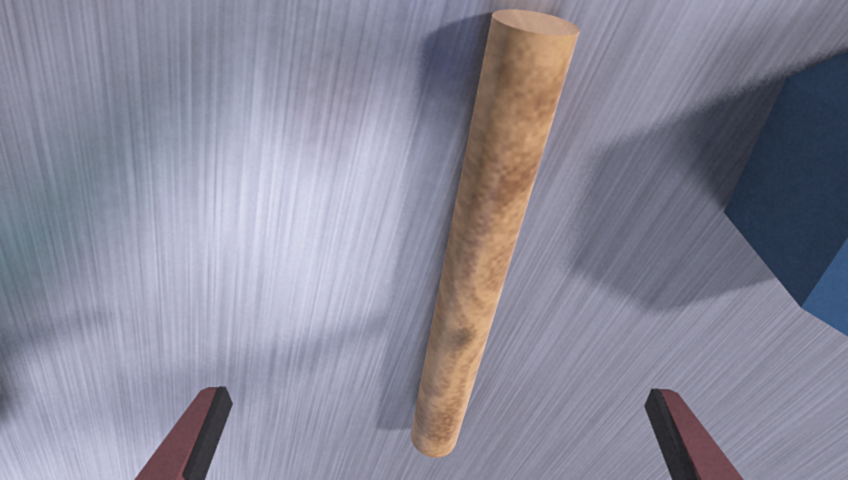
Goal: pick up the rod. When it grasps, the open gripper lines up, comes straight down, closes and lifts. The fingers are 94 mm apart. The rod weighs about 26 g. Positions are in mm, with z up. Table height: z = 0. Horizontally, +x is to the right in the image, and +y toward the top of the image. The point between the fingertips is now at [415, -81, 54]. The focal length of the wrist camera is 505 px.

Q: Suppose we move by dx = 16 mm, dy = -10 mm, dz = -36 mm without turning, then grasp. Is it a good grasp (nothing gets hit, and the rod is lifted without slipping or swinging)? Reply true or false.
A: false

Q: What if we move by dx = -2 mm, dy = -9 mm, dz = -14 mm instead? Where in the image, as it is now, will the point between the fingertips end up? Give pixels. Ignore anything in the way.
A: [426, 371]

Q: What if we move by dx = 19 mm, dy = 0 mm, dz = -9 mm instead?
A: [513, 363]
